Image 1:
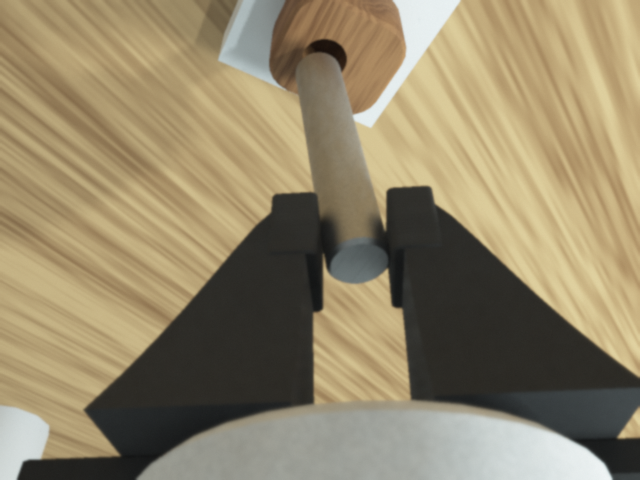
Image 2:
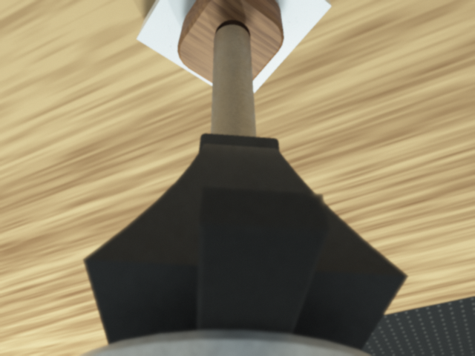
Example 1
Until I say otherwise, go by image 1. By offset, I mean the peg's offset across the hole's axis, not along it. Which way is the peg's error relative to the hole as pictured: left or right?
Left
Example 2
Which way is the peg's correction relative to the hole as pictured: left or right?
Right
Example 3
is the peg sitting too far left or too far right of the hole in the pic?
too far left
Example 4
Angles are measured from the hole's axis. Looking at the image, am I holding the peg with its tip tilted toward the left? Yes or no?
Yes
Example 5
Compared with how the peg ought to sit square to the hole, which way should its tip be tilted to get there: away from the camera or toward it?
Toward it
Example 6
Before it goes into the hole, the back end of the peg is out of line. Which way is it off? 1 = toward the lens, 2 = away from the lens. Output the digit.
1
